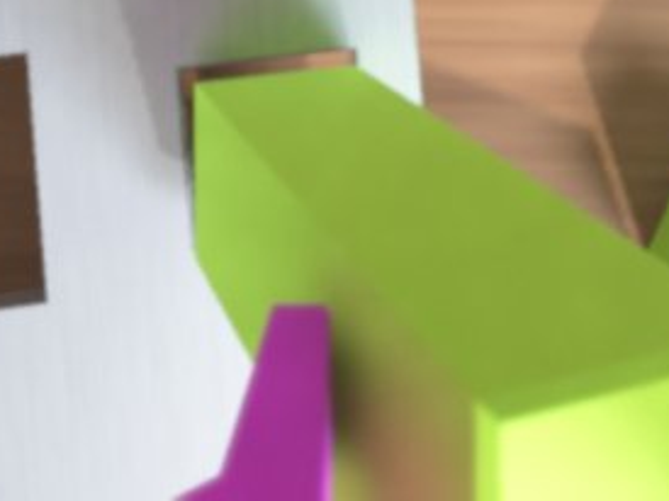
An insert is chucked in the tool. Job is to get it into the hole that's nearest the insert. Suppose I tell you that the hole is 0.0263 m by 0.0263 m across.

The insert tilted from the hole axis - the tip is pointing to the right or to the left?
Left

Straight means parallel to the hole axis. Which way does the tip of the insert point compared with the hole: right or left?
Left

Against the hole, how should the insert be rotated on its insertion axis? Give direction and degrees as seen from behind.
Anticlockwise 5°

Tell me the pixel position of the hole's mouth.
[275, 147]

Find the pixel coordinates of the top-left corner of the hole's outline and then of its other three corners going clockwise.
[179, 70], [353, 49], [368, 222], [194, 246]

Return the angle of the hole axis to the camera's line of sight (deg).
19

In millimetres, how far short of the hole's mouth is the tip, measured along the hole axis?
3.1 mm

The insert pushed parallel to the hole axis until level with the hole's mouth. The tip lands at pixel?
[275, 148]
